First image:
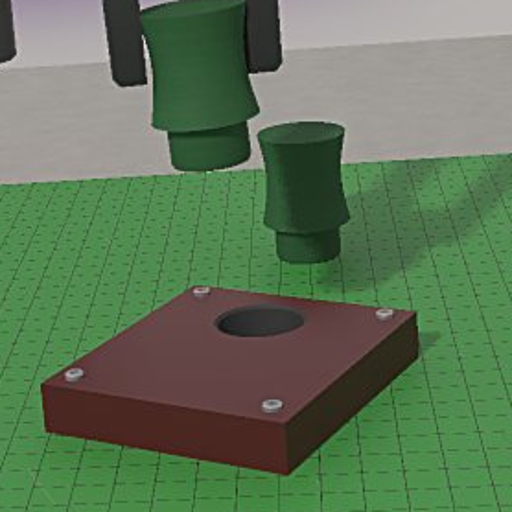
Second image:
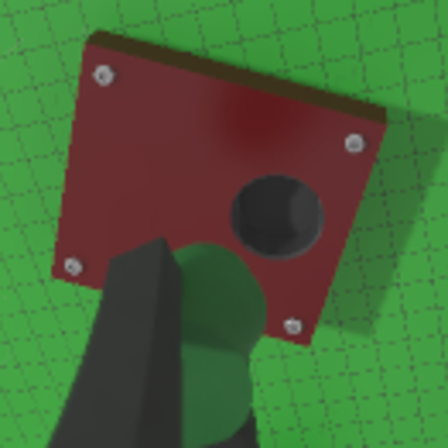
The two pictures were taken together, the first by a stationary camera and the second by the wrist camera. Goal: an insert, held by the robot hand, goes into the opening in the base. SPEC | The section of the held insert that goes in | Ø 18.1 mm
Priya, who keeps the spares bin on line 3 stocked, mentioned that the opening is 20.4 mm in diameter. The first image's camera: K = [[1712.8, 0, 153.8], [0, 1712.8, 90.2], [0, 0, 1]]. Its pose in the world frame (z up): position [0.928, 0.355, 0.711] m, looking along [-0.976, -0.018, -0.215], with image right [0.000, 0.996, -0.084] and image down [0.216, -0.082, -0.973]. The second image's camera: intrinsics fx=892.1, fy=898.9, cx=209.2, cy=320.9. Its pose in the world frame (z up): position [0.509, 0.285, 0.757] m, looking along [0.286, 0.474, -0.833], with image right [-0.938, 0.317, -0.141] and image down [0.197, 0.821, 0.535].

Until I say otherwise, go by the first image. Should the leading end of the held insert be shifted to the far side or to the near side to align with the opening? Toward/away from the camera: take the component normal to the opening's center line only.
far side

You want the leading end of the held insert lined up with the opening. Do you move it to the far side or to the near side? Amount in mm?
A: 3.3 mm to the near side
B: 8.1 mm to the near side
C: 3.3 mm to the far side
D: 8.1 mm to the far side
D

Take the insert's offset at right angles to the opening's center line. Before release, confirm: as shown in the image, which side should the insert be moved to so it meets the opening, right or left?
Right

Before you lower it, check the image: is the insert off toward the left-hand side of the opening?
Yes

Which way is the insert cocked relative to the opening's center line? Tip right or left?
right

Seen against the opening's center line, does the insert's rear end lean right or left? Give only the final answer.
left
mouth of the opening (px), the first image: (260, 320)
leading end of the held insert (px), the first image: (211, 161)
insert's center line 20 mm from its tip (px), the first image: (199, 74)
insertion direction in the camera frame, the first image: [0.08, 0.97, 0.22]
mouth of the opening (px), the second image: (276, 218)
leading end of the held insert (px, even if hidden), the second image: (207, 284)
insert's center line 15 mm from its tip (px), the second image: (195, 323)
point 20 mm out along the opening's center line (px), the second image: (269, 260)
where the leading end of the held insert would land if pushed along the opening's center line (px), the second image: (233, 193)
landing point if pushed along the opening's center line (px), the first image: (225, 335)
